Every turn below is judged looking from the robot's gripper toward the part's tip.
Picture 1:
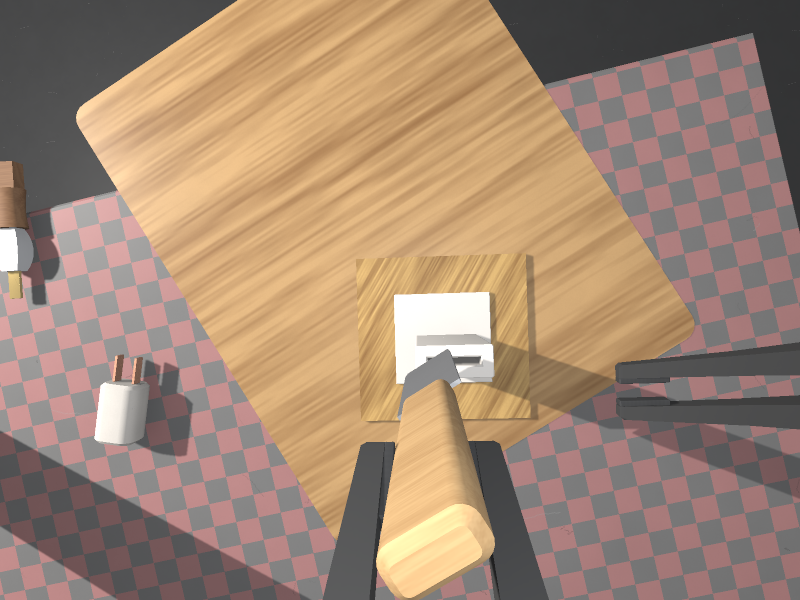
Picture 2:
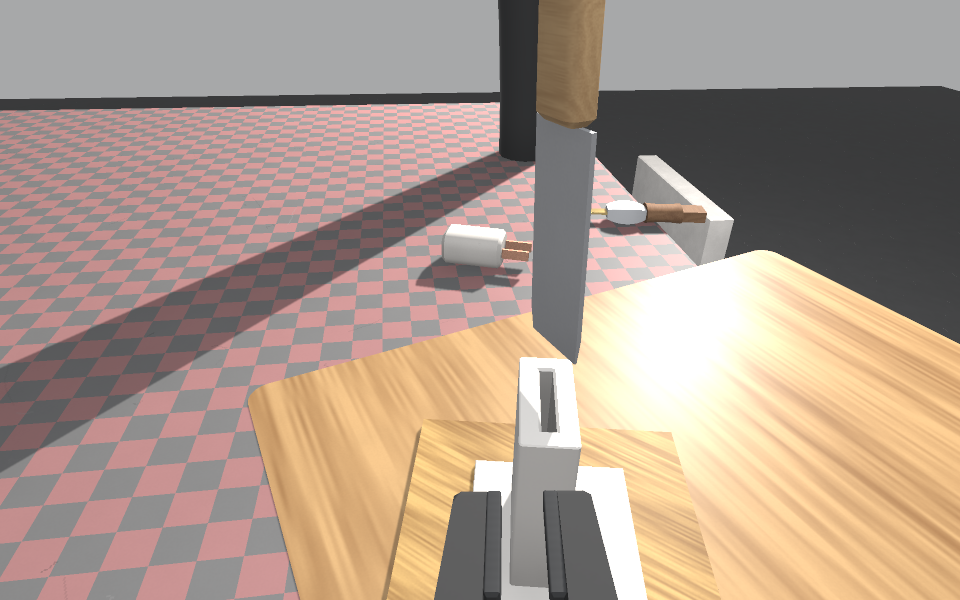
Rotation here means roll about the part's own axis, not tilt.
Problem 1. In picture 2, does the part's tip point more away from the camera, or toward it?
away

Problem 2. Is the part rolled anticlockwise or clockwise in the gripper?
anticlockwise
